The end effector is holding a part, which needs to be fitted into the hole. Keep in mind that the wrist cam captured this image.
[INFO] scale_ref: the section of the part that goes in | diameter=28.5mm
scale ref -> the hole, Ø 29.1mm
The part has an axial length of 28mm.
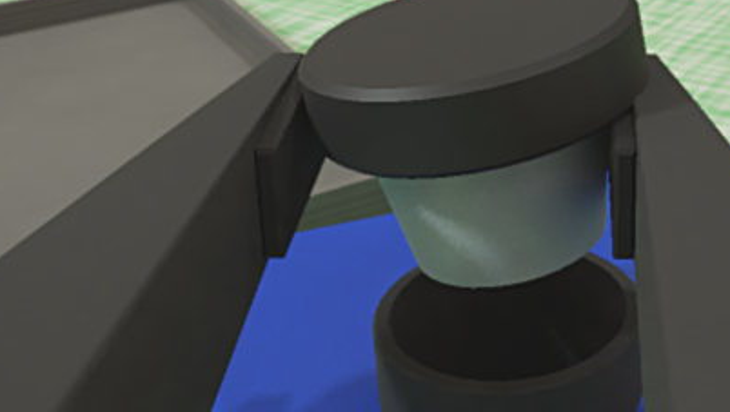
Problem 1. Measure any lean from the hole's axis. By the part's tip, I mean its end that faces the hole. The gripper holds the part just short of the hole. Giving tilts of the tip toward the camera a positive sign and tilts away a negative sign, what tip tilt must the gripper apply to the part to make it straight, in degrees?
-2.6°

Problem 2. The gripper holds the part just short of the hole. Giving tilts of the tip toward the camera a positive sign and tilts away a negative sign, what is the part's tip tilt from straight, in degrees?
+2.6°

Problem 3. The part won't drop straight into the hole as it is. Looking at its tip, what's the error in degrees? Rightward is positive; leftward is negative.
+7.9°

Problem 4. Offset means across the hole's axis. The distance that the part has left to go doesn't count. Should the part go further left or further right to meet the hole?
left

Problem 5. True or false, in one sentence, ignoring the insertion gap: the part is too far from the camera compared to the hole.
True, it is too far from the camera.

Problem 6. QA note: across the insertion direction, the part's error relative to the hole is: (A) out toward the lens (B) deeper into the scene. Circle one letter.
B
